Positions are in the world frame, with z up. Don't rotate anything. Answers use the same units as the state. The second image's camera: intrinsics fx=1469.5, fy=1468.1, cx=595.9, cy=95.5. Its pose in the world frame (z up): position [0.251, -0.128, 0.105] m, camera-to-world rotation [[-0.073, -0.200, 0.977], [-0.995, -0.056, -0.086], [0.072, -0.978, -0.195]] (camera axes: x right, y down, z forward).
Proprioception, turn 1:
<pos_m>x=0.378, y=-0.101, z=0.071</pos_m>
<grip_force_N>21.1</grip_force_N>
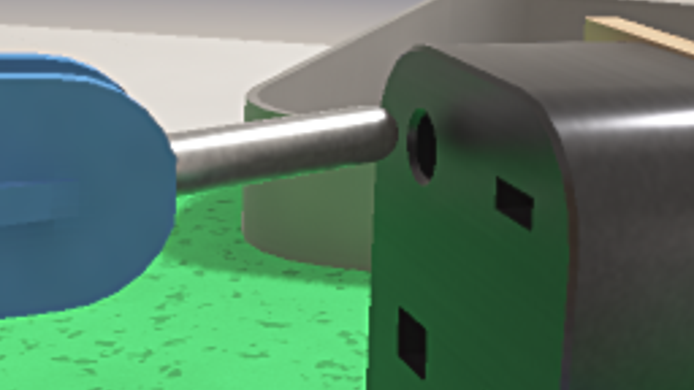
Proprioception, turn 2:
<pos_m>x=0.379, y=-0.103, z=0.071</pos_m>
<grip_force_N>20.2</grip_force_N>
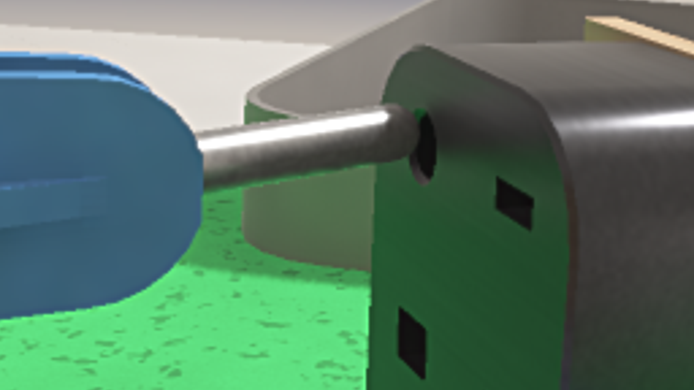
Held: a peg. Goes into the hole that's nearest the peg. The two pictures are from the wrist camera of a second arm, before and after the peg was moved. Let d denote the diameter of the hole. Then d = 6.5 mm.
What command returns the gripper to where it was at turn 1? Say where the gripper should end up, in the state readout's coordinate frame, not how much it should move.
x=0.378, y=-0.101, z=0.071
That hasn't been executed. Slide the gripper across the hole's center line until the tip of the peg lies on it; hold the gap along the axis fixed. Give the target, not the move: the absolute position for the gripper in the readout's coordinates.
x=0.377, y=-0.104, z=0.070
